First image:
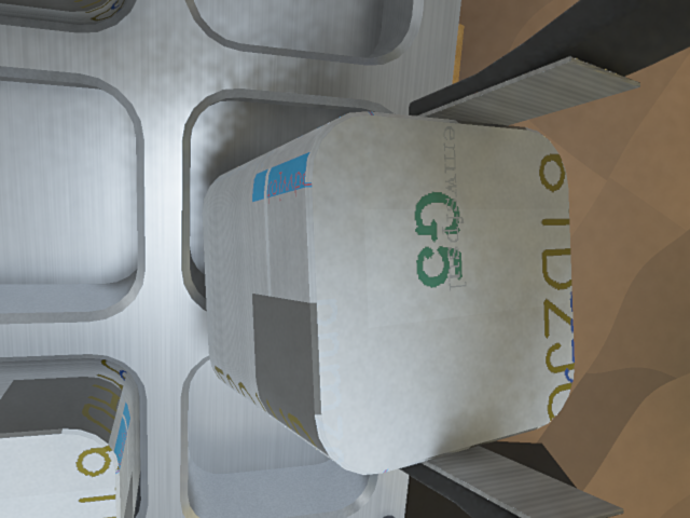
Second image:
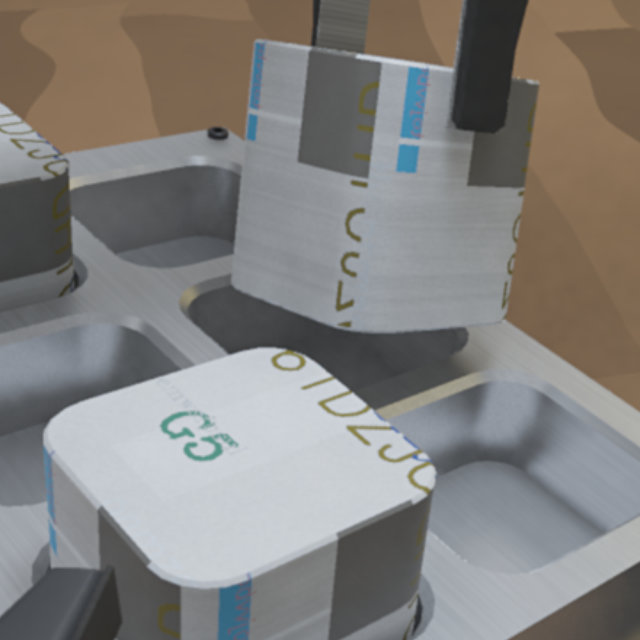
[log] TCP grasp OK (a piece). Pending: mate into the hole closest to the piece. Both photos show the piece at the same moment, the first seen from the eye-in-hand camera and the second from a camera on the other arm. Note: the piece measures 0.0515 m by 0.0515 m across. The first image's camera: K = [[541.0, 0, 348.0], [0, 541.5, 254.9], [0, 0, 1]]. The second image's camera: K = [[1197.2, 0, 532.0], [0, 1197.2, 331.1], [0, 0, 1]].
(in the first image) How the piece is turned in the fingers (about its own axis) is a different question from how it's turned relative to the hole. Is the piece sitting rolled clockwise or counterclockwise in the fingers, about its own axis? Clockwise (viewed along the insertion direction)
counterclockwise

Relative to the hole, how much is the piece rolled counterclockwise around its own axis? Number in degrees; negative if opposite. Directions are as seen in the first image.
+1

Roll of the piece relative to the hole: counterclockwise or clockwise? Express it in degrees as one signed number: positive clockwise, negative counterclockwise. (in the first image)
-1

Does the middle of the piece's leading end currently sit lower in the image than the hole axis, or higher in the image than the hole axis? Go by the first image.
lower

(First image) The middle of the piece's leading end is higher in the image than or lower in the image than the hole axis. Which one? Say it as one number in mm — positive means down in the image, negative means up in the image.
+14.3

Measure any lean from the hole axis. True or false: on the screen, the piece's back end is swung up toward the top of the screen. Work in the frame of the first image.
True

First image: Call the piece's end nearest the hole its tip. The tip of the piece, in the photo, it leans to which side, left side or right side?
left

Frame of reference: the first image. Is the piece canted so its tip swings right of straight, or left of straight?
Left
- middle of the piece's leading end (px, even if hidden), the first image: (309, 275)
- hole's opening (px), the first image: (298, 210)
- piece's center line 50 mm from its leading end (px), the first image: (437, 284)
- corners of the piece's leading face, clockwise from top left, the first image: (202, 170), (390, 176), (398, 363), (212, 394)
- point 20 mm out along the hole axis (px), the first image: (315, 224)
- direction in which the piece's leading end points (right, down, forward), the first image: [-0.48, 0.01, 0.87]
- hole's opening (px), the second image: (325, 317)
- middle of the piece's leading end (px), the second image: (369, 302)
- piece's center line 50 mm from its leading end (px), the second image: (395, 87)
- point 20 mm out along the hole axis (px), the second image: (331, 245)
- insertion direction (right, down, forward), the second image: [-0.16, 0.85, 0.51]
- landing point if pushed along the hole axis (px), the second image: (365, 343)
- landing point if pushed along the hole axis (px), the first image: (301, 264)
